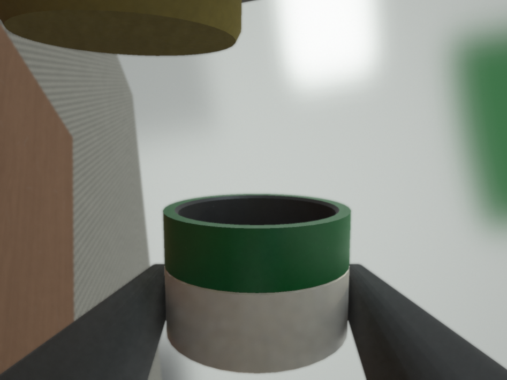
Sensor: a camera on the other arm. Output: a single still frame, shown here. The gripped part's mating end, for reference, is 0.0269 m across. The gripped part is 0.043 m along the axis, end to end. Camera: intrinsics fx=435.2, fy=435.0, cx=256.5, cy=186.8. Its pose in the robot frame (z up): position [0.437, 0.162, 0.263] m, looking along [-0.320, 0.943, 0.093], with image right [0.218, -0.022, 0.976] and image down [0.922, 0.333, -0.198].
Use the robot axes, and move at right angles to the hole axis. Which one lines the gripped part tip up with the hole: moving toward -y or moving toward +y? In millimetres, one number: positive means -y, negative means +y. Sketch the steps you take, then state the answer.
Move to the right ≈ 18.4 mm, along [0.17, 0.08, 0.98]
Move away from the viewer ≈ 27.5 mm, along [-0.46, 0.89, 0.01]
y: 18.4 × 0.08 + 27.5 × 0.89 = 25.9 mm
=> -25.9
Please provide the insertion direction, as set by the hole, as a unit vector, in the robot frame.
[0.87, 0.46, -0.18]
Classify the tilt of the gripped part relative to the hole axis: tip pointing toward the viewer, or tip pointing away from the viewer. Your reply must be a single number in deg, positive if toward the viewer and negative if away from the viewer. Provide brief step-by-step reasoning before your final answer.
If it were straight, the gripped part would be seen about 101° from end-on
It's seen about 100° from end-on
Its tail end leans 101 - 100 = 1° toward the viewer, so its tip points away from the viewer
=> -1
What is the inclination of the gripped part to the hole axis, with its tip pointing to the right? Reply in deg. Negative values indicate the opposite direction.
-1
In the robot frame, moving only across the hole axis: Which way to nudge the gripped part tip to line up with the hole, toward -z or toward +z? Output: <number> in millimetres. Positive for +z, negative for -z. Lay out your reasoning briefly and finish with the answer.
Move to the right ≈ 18.4 mm, along [0.17, 0.08, 0.98]
Move away from the viewer ≈ 27.5 mm, along [-0.46, 0.89, 0.01]
z: 18.4 × 0.98 + 27.5 × 0.01 = 18.3 mm
=> 18.3
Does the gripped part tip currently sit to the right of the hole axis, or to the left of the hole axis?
left
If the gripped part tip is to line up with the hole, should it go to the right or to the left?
right
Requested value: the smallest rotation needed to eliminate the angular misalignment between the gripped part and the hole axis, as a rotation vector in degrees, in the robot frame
[0, -1, 0]
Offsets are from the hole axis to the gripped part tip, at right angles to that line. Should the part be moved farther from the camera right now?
Yes
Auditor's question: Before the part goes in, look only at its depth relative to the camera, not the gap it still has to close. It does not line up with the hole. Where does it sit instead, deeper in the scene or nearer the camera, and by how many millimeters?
Nearer the camera, 27.5 mm
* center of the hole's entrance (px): [256, 207]
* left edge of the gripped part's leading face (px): [14, 34]
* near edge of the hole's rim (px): [267, 224]
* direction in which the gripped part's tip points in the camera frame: [-0.02, 0.99, 0.14]
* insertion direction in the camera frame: [0.00, 0.99, 0.13]
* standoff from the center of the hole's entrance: 25.7 mm
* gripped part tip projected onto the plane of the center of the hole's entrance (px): [136, 249]
